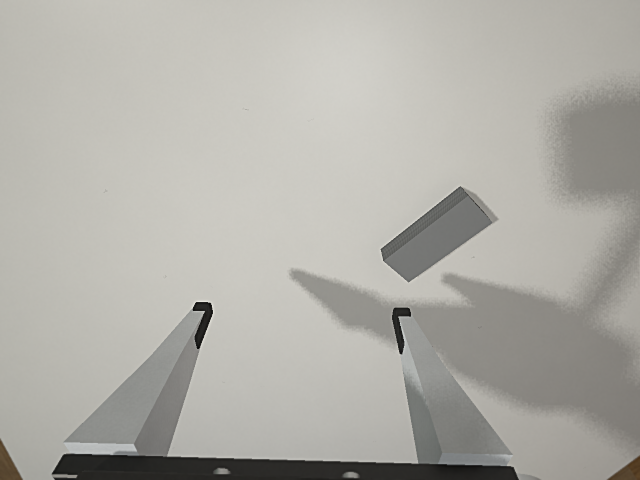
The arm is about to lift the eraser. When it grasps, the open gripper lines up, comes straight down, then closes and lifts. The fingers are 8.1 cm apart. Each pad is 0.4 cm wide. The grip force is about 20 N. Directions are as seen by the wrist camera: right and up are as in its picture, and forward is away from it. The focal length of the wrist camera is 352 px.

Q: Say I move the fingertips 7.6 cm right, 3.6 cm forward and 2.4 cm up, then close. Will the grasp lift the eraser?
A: Yes

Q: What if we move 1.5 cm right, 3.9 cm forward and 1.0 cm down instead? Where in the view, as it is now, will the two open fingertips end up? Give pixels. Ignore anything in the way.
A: (261, 311) and (405, 315)

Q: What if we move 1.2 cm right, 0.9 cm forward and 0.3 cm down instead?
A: (244, 310) and (414, 314)
